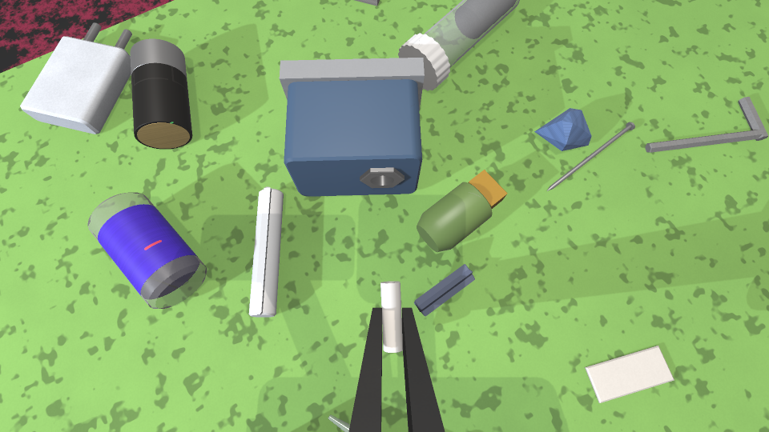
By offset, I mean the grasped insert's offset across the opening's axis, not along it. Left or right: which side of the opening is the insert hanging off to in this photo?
right
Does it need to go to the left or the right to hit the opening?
left
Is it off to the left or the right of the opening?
right
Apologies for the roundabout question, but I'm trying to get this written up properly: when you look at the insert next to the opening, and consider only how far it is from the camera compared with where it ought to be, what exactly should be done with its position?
Move it closer to the camera
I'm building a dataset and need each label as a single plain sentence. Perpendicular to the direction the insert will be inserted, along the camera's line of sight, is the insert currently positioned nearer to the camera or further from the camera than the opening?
It is positioned further from the camera.
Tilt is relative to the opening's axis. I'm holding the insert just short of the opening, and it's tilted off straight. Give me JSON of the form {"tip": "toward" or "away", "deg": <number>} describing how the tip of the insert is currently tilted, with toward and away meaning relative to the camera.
{"tip": "toward", "deg": 16}
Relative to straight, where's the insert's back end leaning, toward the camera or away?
It's leaning away from the camera.
